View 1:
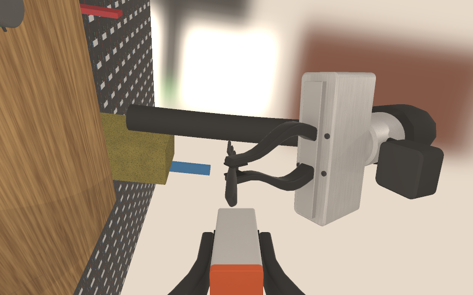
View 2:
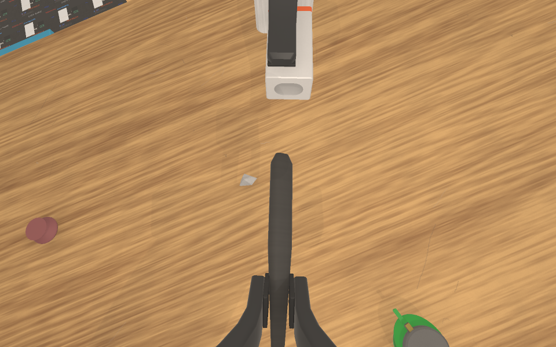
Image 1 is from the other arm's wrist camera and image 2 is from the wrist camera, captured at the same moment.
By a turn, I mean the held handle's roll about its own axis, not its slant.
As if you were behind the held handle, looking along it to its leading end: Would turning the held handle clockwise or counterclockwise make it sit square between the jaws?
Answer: Counterclockwise

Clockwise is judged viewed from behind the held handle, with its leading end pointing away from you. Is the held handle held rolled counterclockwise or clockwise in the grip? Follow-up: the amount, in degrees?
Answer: Clockwise, 25°
